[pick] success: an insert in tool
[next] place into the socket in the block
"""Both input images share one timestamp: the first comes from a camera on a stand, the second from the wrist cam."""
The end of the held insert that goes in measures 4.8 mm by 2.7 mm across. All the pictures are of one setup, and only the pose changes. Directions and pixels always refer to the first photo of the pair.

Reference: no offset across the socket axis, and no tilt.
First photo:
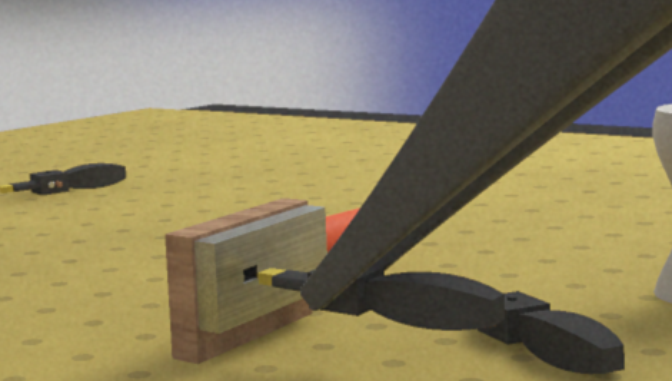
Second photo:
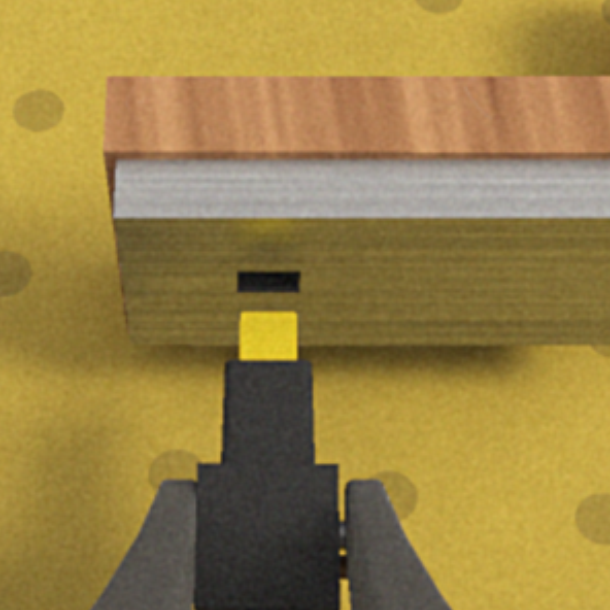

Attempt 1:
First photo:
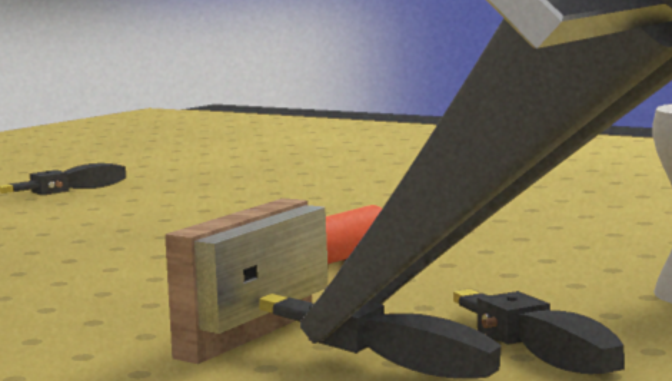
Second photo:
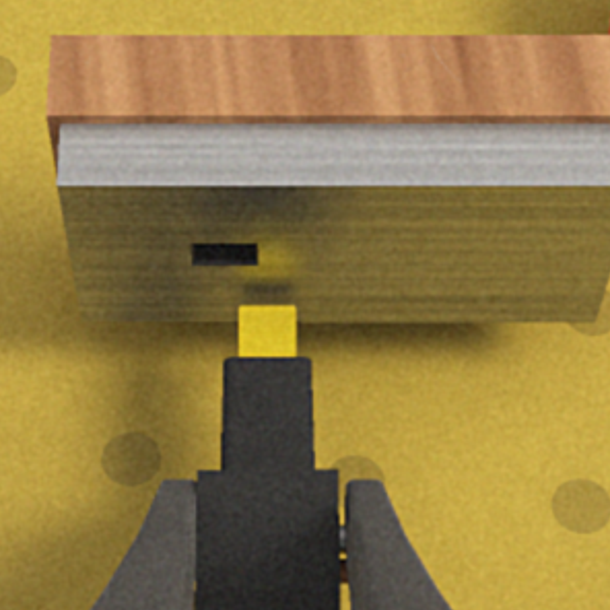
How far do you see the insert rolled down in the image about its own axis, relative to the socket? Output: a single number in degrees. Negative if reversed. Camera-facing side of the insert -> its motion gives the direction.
0.0
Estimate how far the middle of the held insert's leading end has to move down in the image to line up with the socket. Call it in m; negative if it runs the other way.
-0.0058
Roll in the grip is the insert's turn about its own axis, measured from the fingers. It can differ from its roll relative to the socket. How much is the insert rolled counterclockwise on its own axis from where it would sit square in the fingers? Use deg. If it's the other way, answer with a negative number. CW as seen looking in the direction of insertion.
0.0
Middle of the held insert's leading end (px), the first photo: (265, 301)
